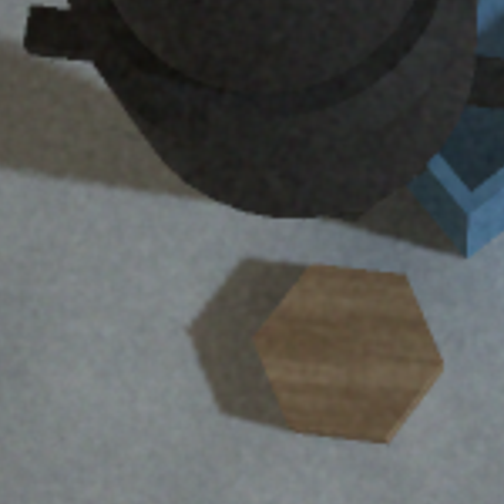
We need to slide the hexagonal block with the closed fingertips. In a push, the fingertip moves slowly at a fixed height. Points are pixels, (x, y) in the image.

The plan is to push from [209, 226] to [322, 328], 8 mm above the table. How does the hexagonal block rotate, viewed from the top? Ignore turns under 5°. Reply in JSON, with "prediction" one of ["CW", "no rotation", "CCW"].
{"prediction": "no rotation"}
